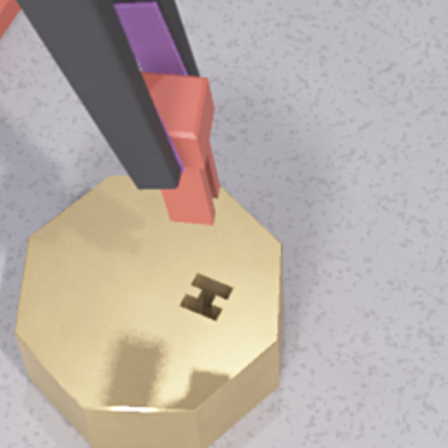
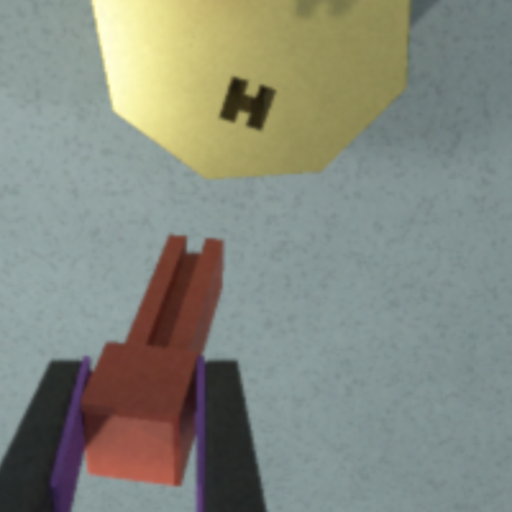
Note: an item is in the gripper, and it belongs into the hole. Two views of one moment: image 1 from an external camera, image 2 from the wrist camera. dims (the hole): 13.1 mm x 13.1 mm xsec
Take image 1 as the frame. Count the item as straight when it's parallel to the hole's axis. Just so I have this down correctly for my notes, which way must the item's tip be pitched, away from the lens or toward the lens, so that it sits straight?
Toward
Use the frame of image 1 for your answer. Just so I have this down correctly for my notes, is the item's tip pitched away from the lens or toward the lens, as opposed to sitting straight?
Away
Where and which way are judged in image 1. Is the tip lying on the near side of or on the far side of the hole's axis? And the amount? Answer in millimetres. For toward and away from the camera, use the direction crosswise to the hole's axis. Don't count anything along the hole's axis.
9.1 mm to the near side
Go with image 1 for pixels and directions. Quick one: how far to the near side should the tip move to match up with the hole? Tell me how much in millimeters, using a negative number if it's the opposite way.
-9.1
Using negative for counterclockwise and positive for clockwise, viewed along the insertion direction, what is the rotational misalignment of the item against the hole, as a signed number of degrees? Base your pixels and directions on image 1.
-17°
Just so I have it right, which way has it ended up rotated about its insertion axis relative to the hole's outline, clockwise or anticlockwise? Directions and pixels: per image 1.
Anticlockwise
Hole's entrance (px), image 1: (206, 296)
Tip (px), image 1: (195, 204)
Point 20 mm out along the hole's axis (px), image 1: (203, 267)
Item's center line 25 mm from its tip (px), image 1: (185, 166)
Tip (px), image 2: (197, 258)
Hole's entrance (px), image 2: (247, 104)
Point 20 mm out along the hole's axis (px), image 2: (245, 137)
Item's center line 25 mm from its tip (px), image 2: (174, 324)
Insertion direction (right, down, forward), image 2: [0.07, -0.66, 0.75]
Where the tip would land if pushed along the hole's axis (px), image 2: (216, 111)
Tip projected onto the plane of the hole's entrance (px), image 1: (209, 322)
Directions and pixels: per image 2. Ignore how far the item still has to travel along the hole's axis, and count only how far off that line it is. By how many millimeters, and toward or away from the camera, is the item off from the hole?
3.1 mm away from the camera.
